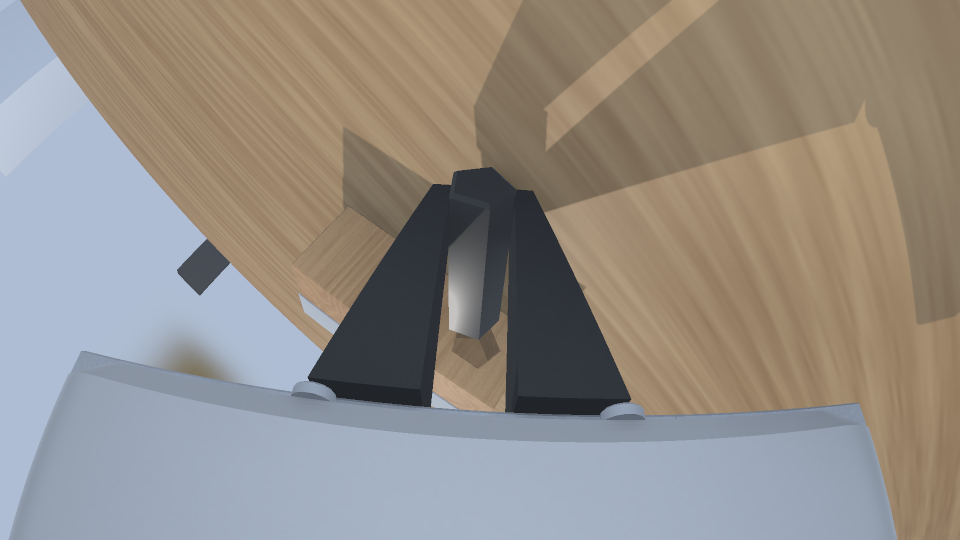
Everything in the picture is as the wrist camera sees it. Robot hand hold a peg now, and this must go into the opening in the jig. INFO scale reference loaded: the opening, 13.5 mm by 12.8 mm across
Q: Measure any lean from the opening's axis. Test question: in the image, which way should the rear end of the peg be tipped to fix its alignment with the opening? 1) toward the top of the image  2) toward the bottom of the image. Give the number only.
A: 2
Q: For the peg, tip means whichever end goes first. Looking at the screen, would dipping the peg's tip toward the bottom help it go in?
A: No
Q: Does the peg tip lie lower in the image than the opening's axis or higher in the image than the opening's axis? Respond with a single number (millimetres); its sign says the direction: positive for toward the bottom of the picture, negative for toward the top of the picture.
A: -2.6
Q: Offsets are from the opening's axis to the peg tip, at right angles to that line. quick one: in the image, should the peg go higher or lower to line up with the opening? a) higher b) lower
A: b
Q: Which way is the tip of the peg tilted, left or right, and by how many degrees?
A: Right, 10 degrees
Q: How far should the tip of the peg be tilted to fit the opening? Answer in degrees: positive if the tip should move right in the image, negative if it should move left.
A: -10°
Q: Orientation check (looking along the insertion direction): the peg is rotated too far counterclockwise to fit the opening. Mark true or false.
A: True
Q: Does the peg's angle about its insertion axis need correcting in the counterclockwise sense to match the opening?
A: No.
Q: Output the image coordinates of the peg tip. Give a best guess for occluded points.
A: (472, 319)
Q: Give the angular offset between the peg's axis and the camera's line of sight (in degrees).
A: 36°
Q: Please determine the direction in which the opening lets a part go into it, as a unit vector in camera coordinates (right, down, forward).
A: [-0.23, 0.44, 0.87]
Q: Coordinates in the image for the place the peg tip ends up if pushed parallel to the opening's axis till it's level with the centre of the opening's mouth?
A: (463, 333)
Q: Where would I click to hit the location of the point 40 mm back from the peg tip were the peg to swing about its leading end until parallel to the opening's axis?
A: (519, 243)
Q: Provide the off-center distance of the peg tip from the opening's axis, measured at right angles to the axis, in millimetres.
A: 4.4 mm
